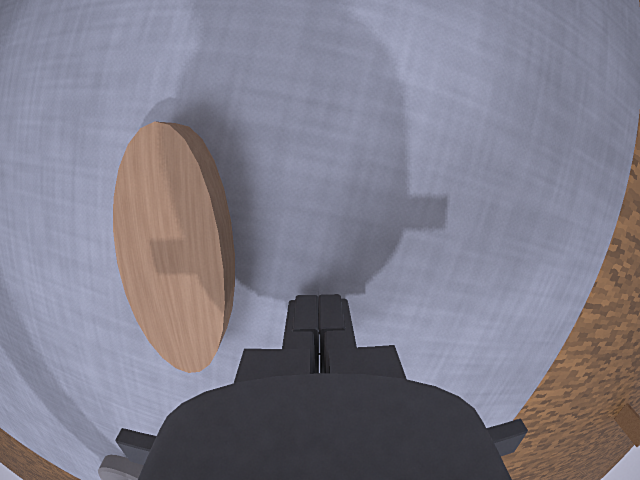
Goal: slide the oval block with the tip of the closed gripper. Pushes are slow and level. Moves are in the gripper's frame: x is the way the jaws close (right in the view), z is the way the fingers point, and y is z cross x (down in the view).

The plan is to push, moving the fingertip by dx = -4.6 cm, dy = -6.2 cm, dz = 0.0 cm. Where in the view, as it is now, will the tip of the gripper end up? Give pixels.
(203, 188)

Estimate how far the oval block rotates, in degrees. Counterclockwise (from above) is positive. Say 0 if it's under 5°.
23

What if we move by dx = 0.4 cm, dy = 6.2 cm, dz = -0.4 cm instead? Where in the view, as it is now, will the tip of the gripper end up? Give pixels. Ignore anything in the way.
(327, 411)

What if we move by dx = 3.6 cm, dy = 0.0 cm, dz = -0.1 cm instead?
(395, 317)
